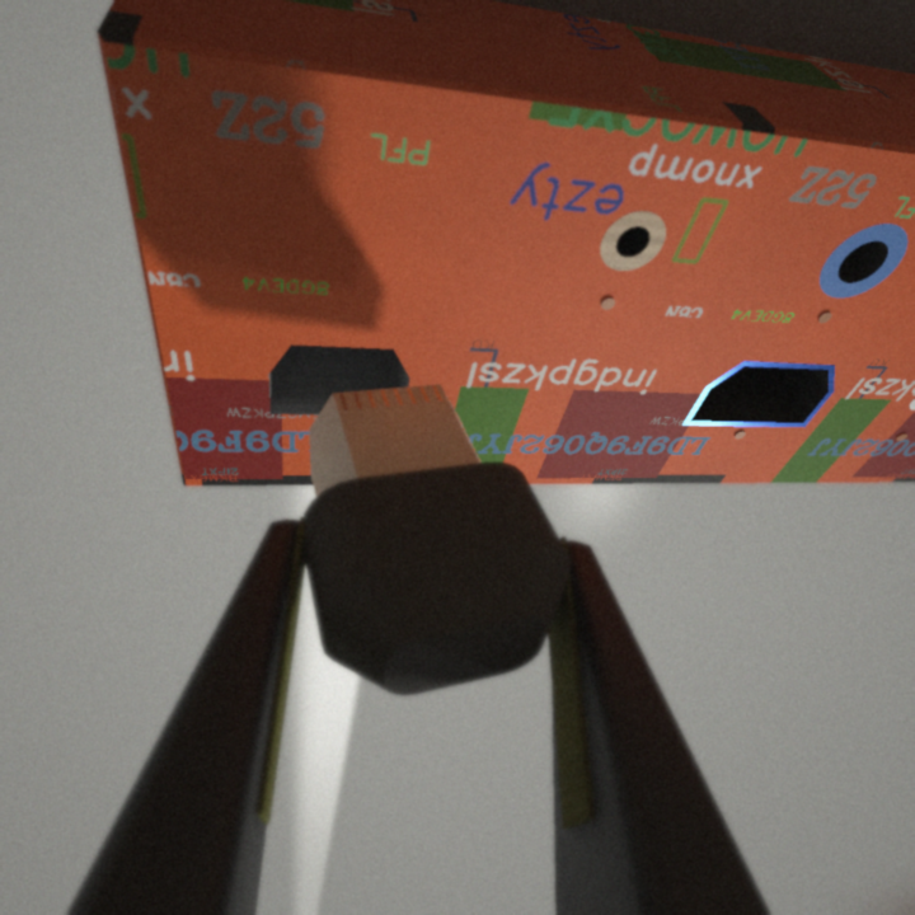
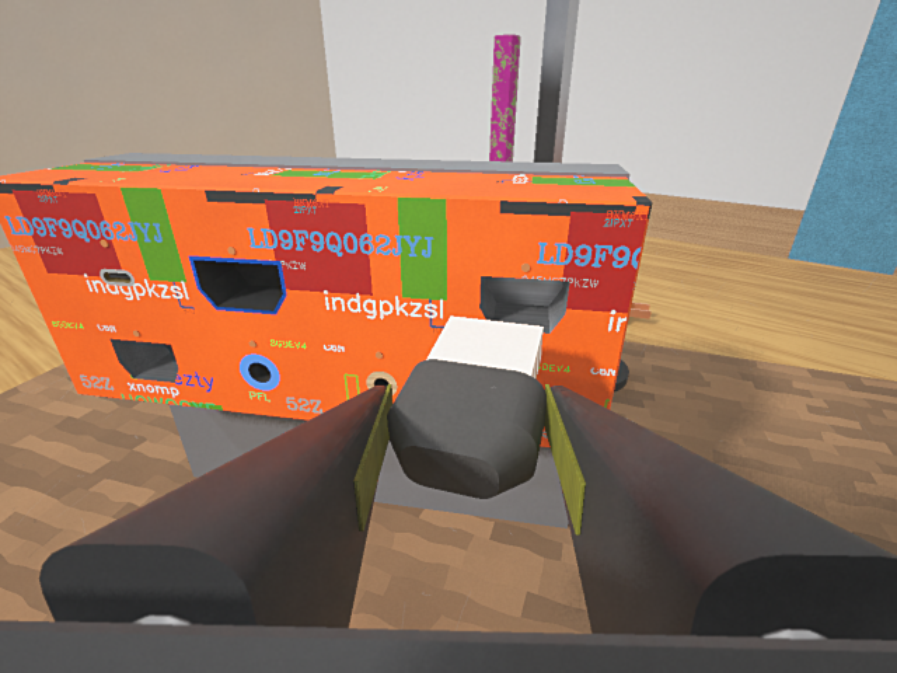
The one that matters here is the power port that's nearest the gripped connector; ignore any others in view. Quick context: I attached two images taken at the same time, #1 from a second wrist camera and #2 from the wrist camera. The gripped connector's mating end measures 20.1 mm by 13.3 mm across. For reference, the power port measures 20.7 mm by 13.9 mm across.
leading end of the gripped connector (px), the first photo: (384, 427)
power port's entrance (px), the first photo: (340, 382)
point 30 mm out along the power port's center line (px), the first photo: (350, 552)
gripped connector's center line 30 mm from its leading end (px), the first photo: (450, 609)
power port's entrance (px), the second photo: (522, 305)
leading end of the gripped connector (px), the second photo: (496, 345)
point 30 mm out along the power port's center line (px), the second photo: (517, 371)
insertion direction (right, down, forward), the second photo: [0.17, -0.46, 0.87]
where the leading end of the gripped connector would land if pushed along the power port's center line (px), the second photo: (500, 320)
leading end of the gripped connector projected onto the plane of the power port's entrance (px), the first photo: (377, 362)

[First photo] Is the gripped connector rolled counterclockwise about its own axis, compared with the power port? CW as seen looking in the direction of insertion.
yes

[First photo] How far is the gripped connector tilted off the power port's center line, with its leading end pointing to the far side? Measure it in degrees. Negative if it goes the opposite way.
7

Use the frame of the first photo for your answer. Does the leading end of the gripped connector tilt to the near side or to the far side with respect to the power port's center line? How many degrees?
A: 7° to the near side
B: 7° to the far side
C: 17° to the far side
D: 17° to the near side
B

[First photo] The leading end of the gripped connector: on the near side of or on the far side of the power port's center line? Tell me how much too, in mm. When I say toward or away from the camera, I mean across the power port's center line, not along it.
near side, 4 mm

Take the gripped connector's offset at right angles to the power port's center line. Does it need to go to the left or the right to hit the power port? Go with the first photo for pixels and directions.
left

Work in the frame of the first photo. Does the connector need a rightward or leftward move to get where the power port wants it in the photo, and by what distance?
Leftward, 6 mm

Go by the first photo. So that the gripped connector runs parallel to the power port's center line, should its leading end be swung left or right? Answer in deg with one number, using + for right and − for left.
9

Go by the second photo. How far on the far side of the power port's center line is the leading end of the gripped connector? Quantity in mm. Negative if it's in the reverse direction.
5

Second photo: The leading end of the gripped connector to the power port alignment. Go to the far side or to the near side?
near side
